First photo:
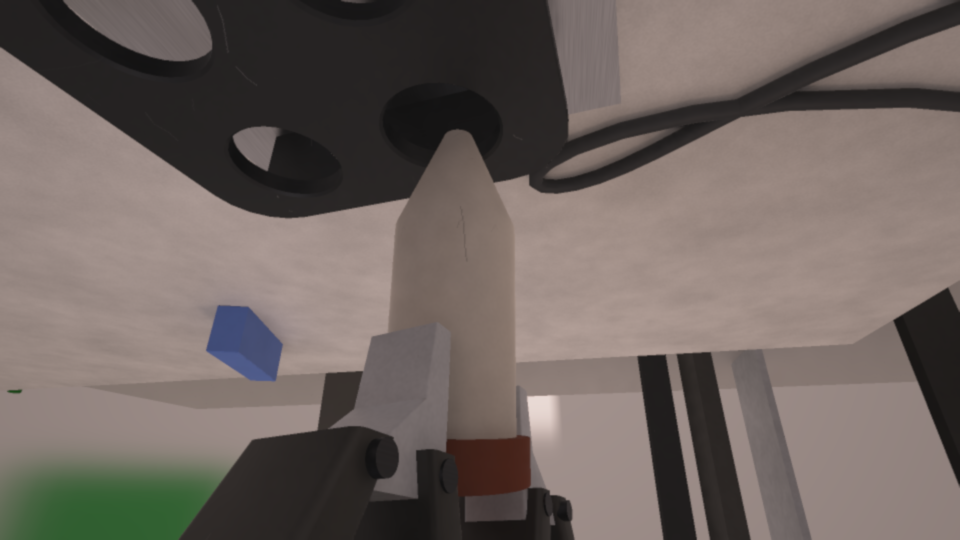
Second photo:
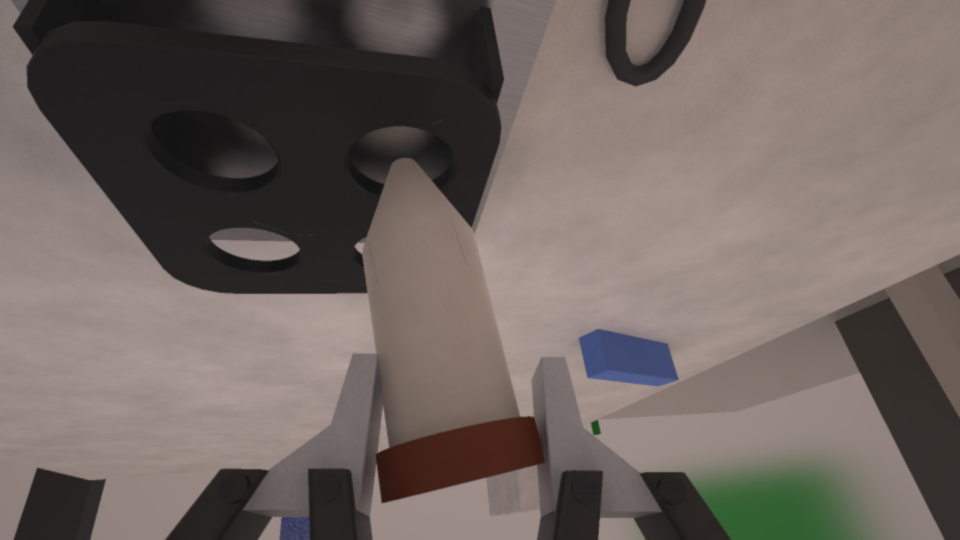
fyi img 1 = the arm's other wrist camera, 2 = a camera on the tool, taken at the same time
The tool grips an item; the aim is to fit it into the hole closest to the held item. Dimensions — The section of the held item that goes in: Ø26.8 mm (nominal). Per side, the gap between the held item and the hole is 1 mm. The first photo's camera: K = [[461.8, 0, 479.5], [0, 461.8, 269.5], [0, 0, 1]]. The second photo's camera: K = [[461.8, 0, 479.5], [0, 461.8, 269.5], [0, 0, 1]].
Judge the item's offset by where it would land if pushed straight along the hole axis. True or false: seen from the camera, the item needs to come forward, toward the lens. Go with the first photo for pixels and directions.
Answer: False

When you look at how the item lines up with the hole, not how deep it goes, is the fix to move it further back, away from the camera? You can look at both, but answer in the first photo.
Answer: Yes

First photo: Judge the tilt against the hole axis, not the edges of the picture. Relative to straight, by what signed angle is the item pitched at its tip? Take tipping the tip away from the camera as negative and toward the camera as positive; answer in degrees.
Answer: +8°

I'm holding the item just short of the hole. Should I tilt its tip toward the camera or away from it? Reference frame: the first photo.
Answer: Away from the camera.
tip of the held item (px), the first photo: [458, 137]
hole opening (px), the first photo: [441, 131]
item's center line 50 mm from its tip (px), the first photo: [451, 345]
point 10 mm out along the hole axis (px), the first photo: [439, 164]
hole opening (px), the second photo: [402, 168]
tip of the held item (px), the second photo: [403, 166]
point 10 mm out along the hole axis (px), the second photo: [403, 198]
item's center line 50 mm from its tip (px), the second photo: [440, 351]
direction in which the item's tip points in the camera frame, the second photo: [-0.22, -0.89, 0.40]
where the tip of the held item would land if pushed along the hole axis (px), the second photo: [403, 157]
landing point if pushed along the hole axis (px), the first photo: [458, 128]
